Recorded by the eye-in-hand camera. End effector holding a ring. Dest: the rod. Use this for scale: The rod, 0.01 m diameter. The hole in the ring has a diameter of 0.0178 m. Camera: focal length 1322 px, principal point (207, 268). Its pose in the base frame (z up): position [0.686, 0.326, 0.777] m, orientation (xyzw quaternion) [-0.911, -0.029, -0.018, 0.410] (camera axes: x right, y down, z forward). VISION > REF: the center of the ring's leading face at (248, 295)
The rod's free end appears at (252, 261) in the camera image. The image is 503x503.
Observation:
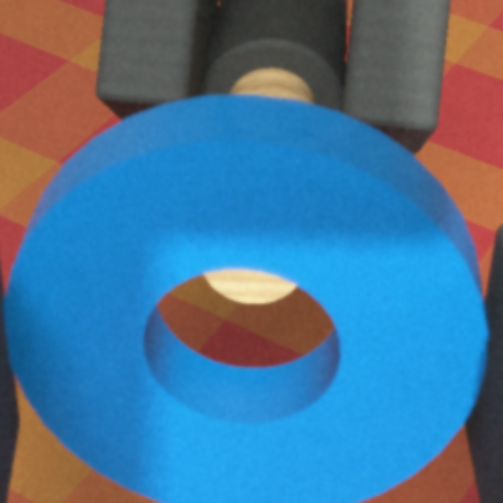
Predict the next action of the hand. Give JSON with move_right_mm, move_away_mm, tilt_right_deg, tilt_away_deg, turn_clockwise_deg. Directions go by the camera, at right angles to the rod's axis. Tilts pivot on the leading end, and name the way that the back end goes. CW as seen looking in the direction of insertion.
{"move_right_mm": 0.0, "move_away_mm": -2.2, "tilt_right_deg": 0, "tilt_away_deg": 0, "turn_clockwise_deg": 0}

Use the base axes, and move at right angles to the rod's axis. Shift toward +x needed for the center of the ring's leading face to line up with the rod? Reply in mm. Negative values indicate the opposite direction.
0.1

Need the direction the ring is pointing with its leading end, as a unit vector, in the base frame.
[0.07, 0.99, -0.09]

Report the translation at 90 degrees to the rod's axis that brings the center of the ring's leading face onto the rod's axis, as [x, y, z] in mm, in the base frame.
[0.1, 0.2, 2.1]

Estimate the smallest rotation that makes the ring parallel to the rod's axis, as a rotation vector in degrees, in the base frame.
[0, 0, 0]

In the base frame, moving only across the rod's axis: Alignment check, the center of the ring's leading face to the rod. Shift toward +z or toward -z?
+z
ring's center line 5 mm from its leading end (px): (244, 328)
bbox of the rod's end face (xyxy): [200, 217, 304, 303]
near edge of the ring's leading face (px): (272, 94)
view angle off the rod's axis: 35 degrees
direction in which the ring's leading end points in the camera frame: [0.10, -0.58, 0.81]
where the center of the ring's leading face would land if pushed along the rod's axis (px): (250, 279)
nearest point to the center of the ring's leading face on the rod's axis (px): (250, 277)
